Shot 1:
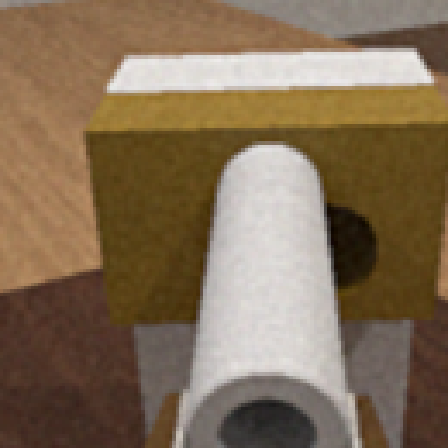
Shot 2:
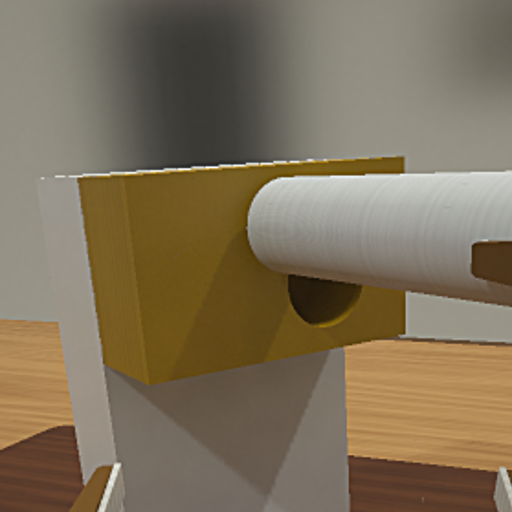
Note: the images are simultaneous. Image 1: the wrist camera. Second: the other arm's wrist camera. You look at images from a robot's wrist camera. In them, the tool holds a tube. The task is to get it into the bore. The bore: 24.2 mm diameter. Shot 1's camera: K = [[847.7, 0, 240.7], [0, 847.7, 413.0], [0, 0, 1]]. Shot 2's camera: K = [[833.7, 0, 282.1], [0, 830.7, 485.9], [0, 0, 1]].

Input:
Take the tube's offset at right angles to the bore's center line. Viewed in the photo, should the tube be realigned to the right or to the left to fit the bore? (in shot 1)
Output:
Right
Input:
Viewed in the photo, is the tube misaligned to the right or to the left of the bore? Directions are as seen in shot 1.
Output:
Left
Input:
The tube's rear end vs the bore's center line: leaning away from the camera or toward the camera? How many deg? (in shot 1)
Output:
0 degrees
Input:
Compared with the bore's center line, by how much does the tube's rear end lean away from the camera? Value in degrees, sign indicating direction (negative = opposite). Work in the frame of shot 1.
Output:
0
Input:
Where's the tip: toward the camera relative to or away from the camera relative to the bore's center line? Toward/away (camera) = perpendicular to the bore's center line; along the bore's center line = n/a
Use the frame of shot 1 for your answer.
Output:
Toward
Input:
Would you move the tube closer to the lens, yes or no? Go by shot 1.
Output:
No
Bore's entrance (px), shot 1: (326, 253)
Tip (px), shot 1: (269, 195)
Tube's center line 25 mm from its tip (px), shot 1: (269, 241)
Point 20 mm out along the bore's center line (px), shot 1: (330, 292)
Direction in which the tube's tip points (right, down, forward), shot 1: [0.03, -0.58, 0.82]
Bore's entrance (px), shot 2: (326, 281)
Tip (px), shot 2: (287, 225)
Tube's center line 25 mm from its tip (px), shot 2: (346, 229)
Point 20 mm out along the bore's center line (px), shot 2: (372, 288)
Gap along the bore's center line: 0.3 cm
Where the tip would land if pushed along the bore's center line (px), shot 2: (281, 225)
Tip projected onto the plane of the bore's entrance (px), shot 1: (269, 190)
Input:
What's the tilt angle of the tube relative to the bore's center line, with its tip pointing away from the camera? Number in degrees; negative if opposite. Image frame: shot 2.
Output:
0
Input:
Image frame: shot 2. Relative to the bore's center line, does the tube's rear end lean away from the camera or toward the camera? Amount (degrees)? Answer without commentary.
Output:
0 degrees
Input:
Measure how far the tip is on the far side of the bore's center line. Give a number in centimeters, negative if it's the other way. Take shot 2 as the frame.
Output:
-1.6
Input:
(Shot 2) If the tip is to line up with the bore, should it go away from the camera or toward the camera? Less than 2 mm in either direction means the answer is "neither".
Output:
Away
